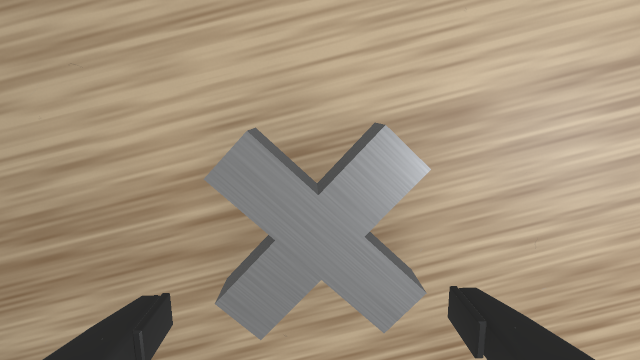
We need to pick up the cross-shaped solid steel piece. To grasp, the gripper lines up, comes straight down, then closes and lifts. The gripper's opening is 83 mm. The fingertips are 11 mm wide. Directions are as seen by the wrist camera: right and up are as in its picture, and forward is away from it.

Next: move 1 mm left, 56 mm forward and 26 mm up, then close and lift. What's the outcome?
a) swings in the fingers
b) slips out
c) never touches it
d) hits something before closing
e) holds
e

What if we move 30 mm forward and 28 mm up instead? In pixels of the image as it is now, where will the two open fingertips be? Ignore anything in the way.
[204, 205] and [420, 202]

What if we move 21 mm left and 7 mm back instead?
[84, 317] and [382, 309]
